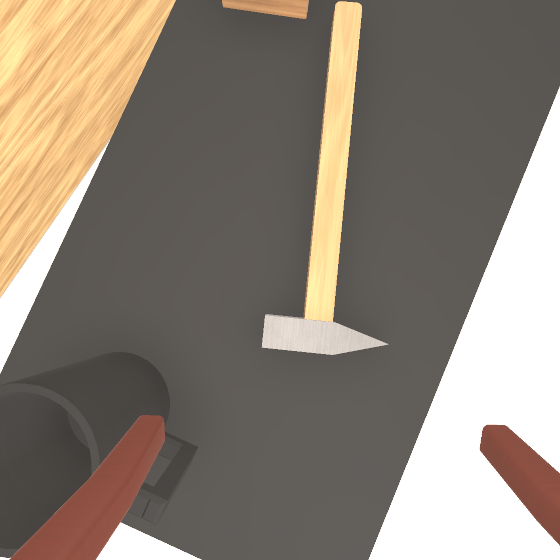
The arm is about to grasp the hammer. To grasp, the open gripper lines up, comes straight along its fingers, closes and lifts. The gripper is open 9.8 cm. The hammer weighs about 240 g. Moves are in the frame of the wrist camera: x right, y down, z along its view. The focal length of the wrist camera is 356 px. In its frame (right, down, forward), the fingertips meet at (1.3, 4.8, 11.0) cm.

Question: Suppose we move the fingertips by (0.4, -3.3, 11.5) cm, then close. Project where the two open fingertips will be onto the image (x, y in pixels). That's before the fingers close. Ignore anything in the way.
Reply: (229, 301) and (384, 304)

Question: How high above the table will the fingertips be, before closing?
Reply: 2.2 cm

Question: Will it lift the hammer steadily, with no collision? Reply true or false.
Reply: false
